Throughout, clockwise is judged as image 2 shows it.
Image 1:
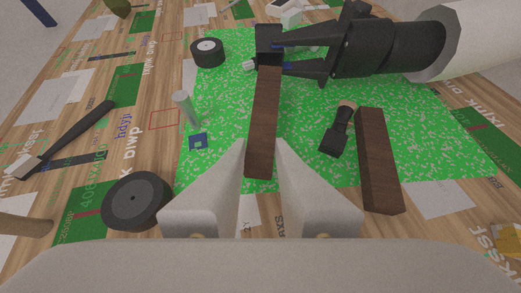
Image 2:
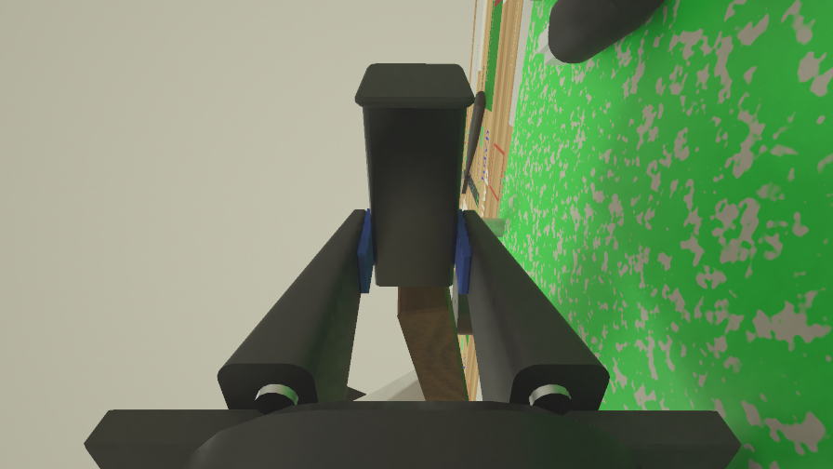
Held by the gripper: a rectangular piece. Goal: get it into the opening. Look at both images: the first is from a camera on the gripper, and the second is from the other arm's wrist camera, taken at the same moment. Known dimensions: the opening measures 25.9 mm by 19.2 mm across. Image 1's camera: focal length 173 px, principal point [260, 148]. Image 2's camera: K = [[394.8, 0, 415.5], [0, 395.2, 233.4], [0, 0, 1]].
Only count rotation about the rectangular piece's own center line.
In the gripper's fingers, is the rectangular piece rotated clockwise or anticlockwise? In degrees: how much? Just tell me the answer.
clockwise, 0.6°
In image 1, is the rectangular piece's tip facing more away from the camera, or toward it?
away
